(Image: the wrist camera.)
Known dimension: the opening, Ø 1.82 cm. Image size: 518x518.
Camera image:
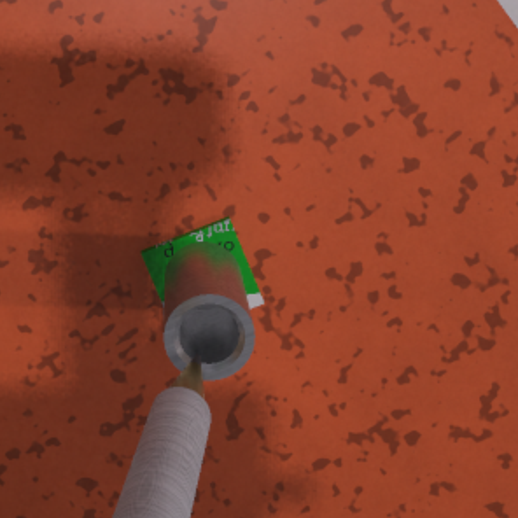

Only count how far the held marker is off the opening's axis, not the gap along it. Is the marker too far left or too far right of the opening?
left
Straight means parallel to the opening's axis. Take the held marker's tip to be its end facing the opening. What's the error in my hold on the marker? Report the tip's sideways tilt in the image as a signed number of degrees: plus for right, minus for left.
10°
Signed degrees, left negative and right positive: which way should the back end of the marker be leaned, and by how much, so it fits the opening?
+10°
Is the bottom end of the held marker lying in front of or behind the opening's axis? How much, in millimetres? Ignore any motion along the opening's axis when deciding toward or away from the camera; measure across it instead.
1.0 mm behind
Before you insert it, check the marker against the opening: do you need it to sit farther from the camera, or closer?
Closer
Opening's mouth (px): [209, 337]
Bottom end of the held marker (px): [197, 356]
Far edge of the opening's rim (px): [212, 366]
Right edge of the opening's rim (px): [239, 335]
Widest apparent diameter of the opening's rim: 61 px
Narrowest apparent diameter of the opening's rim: 57 px
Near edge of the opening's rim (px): [206, 308]
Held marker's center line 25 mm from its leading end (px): [183, 406]
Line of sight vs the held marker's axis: 30°
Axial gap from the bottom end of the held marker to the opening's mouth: 8.6 mm
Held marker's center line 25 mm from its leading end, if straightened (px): [201, 406]
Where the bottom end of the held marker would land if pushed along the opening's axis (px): [196, 342]
